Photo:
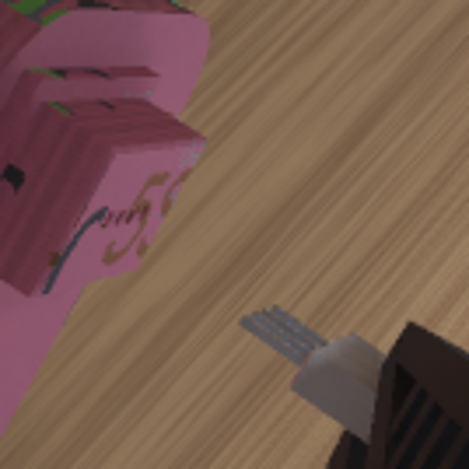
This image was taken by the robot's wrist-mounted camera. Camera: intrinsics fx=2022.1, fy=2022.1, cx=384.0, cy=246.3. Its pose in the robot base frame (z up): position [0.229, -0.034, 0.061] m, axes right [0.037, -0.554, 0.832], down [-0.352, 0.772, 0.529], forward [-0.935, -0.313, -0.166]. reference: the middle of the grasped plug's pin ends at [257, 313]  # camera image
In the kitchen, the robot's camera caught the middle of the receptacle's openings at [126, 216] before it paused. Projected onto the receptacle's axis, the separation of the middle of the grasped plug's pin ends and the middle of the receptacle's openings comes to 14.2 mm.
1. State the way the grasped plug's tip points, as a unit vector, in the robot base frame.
[0.02, -0.03, -1.00]

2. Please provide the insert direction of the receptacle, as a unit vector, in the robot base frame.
[0.00, 0.00, -1.00]

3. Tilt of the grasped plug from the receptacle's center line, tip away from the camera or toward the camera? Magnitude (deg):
0°

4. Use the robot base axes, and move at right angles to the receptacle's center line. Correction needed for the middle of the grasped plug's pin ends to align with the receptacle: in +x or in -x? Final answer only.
-x

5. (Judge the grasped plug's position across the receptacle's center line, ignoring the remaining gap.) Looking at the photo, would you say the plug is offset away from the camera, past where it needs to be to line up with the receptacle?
No

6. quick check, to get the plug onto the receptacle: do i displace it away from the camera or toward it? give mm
away from the camera, 4.3 mm
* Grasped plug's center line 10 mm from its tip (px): [362, 387]
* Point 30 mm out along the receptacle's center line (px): [438, 419]
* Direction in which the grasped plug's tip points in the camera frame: [-0.81, -0.56, 0.16]
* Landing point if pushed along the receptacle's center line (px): [107, 216]
